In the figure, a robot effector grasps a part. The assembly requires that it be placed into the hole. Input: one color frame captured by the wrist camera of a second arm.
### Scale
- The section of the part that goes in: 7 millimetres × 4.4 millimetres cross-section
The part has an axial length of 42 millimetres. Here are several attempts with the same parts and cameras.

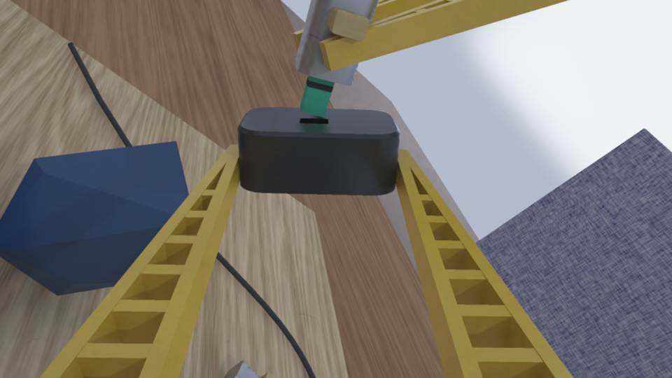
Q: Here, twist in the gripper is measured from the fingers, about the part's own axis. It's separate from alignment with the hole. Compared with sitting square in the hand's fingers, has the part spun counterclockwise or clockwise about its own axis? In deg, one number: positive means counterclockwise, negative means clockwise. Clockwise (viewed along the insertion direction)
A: -12

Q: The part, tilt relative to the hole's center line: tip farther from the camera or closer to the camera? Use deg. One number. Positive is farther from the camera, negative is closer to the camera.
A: 1

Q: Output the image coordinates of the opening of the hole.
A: [314, 121]

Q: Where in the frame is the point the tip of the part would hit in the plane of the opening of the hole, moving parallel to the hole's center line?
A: [311, 116]

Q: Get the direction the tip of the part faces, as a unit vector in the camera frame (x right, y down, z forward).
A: [-0.29, 0.88, 0.38]

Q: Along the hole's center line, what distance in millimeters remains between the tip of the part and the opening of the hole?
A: 1.1 mm

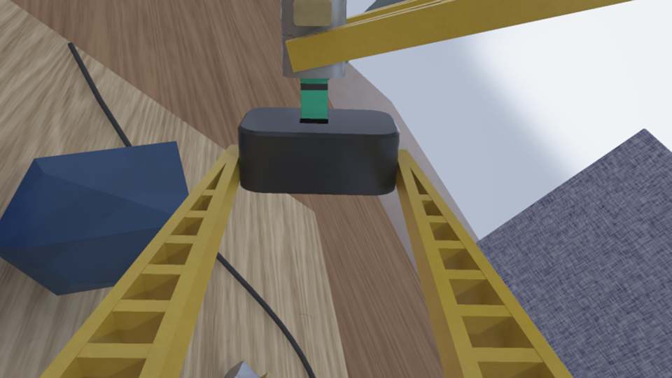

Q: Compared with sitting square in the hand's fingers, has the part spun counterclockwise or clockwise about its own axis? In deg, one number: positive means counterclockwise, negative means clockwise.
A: 0

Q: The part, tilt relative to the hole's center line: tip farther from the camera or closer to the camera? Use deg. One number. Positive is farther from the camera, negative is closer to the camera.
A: 0

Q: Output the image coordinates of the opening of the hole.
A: [314, 121]

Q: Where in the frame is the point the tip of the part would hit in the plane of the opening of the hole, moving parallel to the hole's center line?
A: [314, 126]

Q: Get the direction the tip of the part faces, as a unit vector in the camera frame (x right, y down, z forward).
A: [-0.01, 0.92, 0.40]

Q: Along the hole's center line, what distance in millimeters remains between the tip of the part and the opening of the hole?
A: 2.7 mm

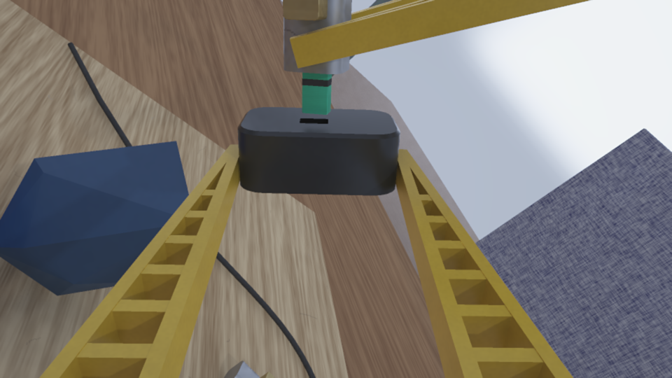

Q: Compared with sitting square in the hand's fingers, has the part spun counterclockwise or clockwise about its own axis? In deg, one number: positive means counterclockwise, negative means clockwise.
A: -14

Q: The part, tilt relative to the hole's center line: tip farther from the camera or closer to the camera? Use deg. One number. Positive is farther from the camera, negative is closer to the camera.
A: -2

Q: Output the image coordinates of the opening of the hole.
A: [314, 121]

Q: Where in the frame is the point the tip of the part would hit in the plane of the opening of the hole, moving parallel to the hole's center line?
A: [316, 123]

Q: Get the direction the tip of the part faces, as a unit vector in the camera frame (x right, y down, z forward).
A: [-0.03, 0.93, 0.36]

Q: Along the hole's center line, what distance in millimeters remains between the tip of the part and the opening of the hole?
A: 3.0 mm

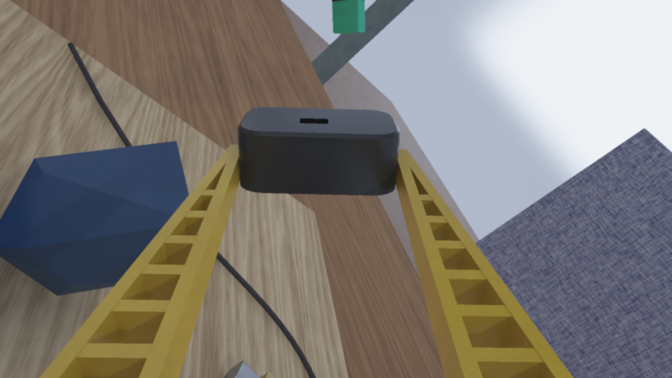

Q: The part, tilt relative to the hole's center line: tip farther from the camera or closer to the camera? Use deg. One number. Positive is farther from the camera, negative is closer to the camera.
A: -9

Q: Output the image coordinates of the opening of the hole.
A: [314, 121]

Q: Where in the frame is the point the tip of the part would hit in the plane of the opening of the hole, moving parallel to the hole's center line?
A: [344, 126]

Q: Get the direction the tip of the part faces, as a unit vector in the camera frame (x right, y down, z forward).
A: [0.03, 0.97, 0.25]

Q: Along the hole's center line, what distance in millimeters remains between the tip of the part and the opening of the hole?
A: 24.1 mm

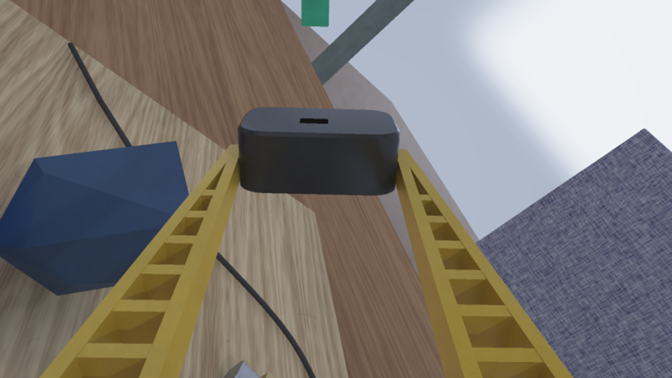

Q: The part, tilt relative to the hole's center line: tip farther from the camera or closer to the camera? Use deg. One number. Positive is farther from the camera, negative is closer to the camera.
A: 0

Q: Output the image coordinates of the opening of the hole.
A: [314, 121]

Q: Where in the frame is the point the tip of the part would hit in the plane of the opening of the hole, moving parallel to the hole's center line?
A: [313, 120]

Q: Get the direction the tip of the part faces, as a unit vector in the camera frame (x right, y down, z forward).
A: [-0.04, 0.91, 0.40]

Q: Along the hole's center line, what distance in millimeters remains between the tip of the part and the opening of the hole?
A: 25.1 mm

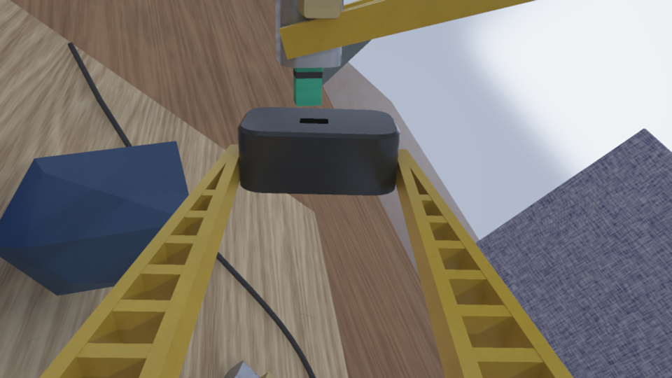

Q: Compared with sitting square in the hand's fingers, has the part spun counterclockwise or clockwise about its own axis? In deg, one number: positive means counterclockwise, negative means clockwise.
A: 13

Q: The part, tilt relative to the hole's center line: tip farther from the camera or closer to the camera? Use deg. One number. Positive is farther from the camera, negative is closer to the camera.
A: 4

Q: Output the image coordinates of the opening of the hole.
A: [314, 121]

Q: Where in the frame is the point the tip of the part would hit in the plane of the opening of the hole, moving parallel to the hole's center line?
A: [307, 122]

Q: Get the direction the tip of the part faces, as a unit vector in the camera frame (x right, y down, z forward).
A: [-0.04, 0.89, 0.45]

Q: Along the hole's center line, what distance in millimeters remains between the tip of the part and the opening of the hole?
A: 5.2 mm

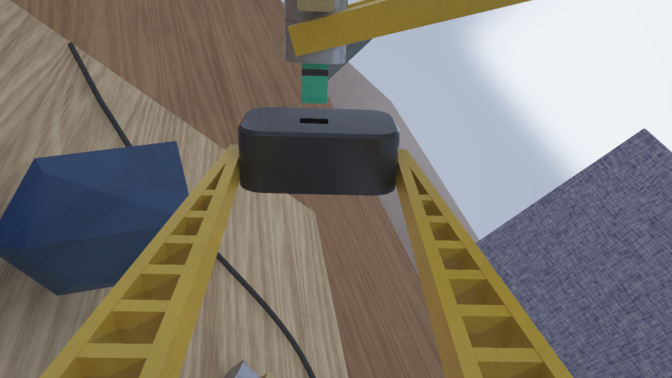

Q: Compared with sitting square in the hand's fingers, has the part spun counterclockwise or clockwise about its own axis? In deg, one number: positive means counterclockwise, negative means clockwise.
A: 0

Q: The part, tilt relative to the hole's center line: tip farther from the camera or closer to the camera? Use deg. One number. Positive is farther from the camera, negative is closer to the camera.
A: 0

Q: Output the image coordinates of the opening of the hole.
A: [314, 121]

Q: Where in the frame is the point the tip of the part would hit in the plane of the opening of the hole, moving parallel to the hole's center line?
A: [314, 121]

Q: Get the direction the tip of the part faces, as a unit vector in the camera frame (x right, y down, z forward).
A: [-0.04, 0.92, 0.40]

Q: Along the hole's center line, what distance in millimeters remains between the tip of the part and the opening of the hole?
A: 5.4 mm

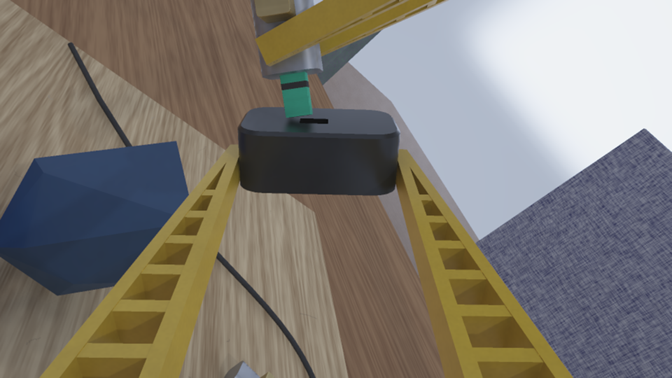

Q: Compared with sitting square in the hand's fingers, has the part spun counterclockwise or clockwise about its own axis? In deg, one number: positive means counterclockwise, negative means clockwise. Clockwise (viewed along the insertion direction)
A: 0

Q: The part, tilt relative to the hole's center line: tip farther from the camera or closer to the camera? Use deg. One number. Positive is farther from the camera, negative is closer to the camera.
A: -16

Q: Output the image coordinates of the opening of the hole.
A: [314, 121]

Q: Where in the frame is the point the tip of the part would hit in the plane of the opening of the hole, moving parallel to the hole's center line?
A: [299, 120]

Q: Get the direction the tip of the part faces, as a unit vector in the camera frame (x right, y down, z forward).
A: [0.14, 0.98, 0.14]

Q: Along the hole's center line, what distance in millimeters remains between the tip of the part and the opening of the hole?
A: 1.3 mm
